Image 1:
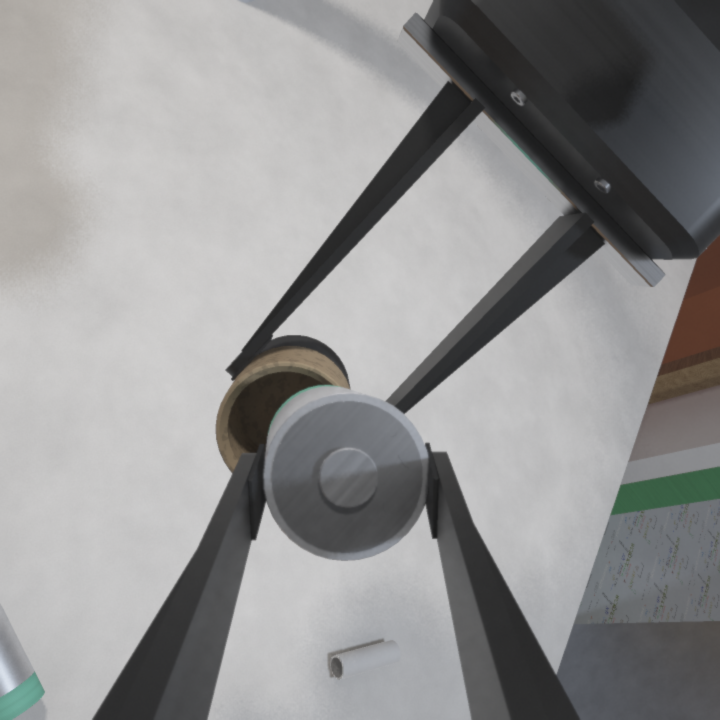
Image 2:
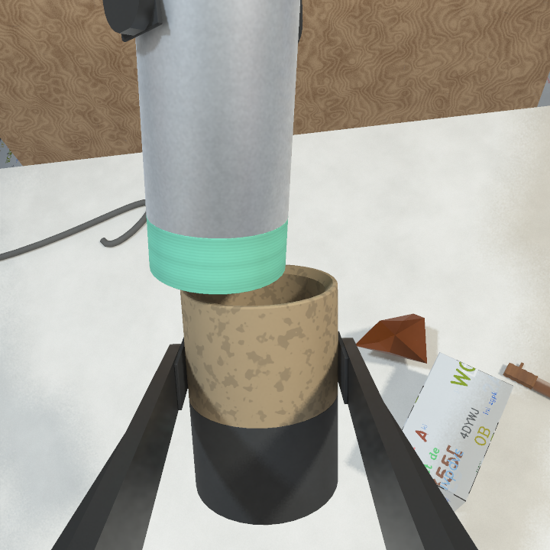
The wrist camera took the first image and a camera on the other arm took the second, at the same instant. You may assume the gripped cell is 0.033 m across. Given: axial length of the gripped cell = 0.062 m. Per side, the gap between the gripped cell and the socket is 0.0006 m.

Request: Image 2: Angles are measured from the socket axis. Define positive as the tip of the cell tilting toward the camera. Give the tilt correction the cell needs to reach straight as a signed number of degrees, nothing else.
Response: 10.4
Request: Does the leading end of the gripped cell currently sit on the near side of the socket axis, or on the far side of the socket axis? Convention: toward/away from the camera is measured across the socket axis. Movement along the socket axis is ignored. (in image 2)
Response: near side
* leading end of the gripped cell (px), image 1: (326, 443)
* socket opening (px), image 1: (286, 431)
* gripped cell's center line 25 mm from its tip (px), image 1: (333, 454)
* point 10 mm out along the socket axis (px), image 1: (284, 440)
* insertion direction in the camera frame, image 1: [-0.04, -0.17, 0.98]
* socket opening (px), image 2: (259, 282)
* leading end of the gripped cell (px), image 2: (218, 264)
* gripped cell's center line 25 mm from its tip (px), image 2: (218, 163)
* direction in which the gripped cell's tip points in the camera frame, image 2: [-0.04, 0.90, 0.43]
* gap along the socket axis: 6.7 mm
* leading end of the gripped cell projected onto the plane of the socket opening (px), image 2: (219, 291)
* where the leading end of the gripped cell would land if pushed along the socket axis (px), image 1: (326, 437)
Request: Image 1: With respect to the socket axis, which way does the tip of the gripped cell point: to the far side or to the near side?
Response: far side
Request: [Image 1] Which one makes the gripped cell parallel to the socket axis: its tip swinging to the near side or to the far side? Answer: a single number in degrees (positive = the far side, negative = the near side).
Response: -10.5
